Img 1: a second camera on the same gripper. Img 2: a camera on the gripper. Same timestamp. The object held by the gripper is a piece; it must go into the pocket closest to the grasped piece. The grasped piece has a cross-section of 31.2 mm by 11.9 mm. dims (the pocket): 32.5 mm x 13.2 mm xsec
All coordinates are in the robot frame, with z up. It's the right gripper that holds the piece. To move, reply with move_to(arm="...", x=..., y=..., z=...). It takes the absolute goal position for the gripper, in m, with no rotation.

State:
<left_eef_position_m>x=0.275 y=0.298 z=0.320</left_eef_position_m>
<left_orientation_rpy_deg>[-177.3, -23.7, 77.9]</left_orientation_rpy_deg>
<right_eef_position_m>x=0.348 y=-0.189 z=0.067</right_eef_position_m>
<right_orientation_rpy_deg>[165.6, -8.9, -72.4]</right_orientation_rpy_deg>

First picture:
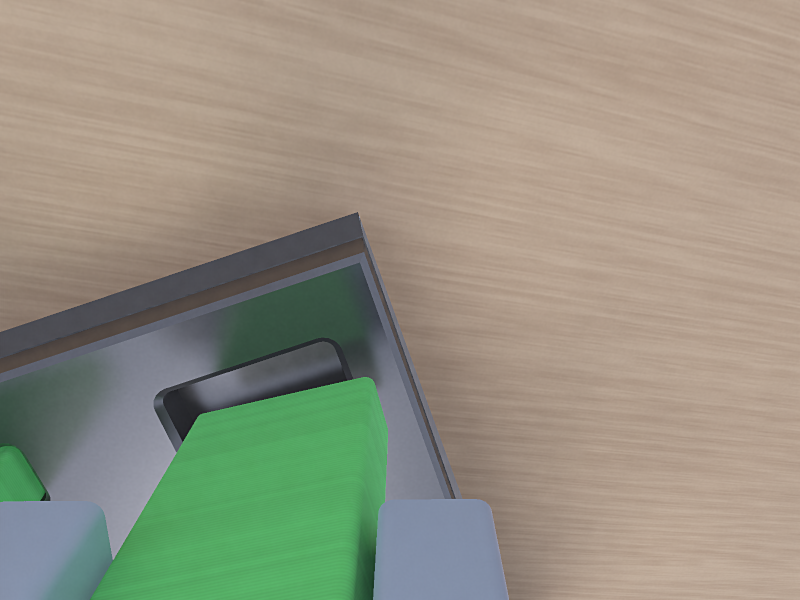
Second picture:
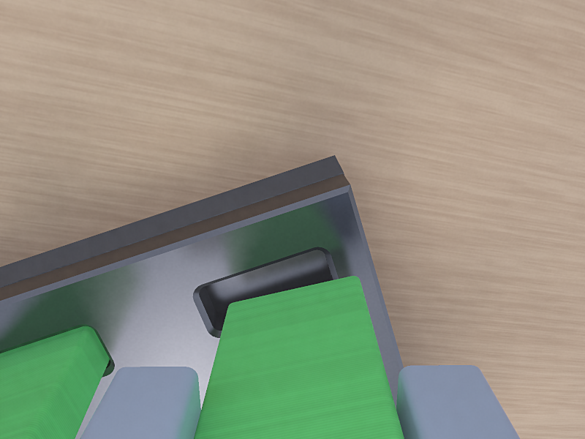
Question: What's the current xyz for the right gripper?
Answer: x=0.348 y=-0.189 z=0.067

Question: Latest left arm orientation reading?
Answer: [-177.3, -23.7, 77.9]

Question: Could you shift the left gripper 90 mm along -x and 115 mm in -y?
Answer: move_to(arm="left", x=0.185, y=0.183, z=0.320)
